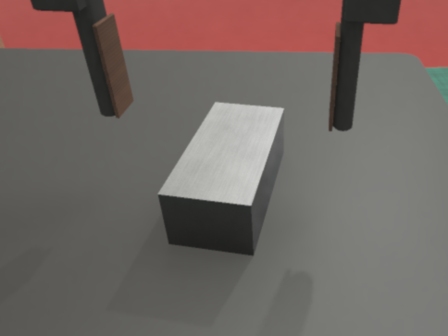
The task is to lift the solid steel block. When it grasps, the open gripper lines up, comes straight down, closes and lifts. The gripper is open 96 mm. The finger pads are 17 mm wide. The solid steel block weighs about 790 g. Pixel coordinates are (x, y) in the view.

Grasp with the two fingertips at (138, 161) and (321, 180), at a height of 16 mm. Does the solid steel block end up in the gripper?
Yes.
